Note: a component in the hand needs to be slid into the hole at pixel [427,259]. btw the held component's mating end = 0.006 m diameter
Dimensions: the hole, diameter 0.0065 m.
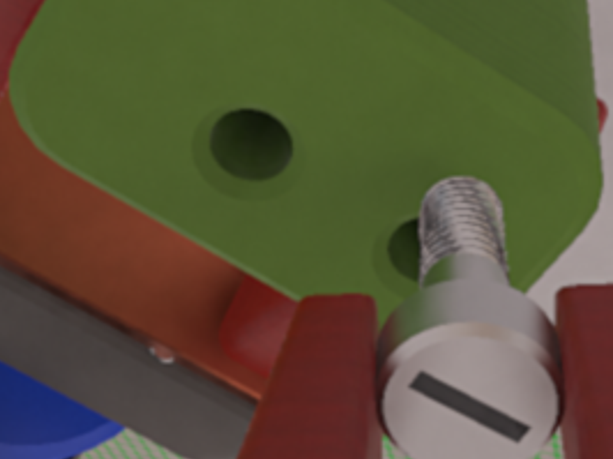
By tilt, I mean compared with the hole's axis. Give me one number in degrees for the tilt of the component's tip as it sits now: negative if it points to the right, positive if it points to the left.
+3.3°
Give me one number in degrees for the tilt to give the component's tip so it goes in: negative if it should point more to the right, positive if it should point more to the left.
-3.3°
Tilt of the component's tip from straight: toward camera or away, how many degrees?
Away, 2.9°
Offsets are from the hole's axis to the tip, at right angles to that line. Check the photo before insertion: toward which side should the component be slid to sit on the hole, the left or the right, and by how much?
The left, 2 mm
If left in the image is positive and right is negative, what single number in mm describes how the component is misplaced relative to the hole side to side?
-2 mm
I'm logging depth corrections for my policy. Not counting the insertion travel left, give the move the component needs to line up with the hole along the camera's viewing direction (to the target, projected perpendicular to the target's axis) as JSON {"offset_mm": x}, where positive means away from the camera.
{"offset_mm": 8}
